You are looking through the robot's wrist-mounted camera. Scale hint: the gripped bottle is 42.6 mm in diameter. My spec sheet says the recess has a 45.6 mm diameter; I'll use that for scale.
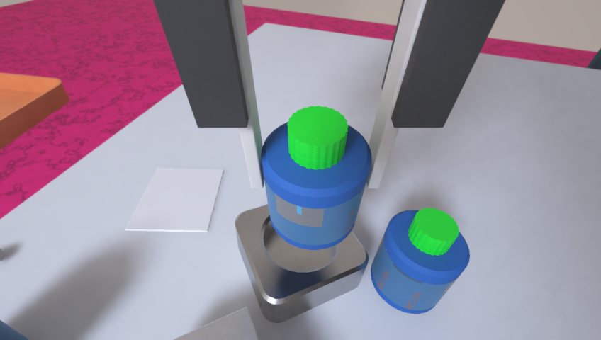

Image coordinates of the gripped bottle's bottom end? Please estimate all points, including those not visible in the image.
(312, 211)
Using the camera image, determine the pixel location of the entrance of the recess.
(301, 234)
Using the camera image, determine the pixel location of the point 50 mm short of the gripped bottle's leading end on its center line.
(317, 138)
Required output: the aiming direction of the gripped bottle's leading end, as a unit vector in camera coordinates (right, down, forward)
[0.00, 0.65, 0.76]
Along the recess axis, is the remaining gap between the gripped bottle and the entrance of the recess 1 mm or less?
no
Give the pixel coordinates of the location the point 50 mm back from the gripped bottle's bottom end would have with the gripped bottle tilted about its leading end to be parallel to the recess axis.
(324, 126)
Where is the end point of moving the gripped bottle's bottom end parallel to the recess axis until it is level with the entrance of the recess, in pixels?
(307, 250)
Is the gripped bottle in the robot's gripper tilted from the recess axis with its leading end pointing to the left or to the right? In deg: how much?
right, 3°
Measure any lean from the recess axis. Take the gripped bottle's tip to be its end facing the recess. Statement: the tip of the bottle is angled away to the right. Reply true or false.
true
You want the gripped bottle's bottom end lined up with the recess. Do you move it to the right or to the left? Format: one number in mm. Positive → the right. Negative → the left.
-4.6
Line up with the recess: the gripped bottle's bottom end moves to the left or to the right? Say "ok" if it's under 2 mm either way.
left
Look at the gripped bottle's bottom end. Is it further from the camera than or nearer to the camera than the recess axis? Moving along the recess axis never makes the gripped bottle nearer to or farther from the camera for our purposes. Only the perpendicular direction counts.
nearer
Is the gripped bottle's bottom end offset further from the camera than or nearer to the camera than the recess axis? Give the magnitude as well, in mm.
nearer, 10.4 mm
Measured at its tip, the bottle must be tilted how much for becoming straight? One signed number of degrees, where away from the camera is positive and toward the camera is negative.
-9°
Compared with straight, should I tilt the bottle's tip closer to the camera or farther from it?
Closer to the camera.
